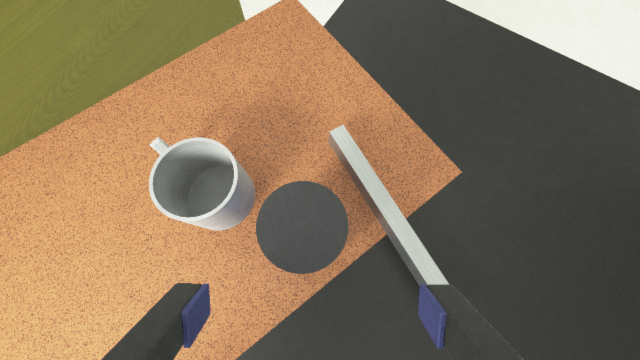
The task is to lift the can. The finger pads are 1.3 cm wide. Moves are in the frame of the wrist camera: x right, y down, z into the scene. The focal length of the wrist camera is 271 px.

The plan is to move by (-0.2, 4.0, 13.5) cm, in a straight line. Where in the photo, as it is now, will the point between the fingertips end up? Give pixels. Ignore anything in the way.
(315, 277)

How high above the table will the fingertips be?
6.8 cm

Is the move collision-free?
Yes.

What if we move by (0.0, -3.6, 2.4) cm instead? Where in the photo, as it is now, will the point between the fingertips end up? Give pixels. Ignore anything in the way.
(315, 203)

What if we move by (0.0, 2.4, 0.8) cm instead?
(315, 347)

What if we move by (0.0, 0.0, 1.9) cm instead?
(315, 281)

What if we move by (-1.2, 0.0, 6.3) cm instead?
(297, 255)

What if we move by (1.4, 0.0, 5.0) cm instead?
(339, 261)

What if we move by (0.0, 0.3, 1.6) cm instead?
(316, 290)

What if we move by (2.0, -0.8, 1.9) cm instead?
(357, 264)

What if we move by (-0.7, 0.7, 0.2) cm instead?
(297, 312)
